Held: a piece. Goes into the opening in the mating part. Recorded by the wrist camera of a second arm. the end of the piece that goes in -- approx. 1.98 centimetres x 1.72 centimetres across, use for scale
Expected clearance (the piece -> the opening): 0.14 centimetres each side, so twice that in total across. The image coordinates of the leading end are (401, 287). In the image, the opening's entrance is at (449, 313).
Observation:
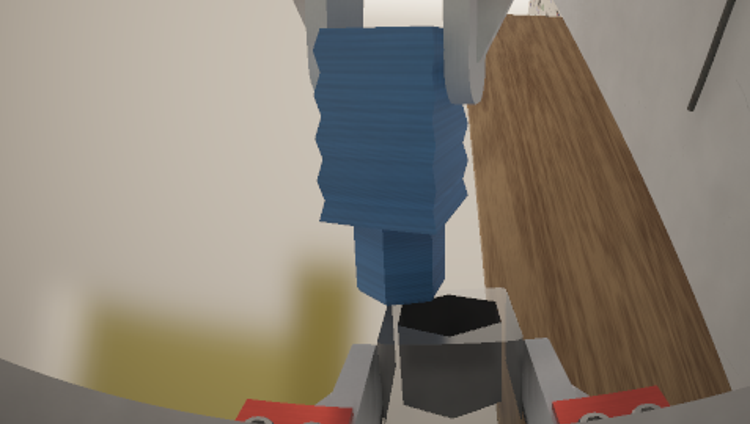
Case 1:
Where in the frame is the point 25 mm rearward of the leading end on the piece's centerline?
(398, 180)
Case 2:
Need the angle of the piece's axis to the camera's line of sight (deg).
63.5
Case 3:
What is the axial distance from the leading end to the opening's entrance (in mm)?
2.4
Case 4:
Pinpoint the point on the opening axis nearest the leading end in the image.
(448, 302)
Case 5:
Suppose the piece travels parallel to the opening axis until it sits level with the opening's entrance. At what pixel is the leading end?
(402, 296)
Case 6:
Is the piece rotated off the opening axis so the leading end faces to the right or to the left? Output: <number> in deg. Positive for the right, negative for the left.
-1.0
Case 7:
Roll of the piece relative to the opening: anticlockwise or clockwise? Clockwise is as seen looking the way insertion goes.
clockwise
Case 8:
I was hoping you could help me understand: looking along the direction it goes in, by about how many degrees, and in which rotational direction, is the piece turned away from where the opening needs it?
15.1° clockwise
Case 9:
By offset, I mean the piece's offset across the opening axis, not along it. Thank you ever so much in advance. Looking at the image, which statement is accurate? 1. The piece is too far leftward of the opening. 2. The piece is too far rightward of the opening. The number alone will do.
1
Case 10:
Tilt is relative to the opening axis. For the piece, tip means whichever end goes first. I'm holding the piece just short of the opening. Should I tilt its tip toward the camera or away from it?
Toward the camera.
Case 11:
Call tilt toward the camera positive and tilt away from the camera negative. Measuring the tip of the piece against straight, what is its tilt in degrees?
-7.0°
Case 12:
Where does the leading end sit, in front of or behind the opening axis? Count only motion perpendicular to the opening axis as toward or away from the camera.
behind
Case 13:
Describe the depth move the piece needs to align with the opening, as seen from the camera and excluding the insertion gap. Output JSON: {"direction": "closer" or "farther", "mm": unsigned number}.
{"direction": "closer", "mm": 10.9}
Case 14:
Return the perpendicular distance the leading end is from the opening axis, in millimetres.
14.6
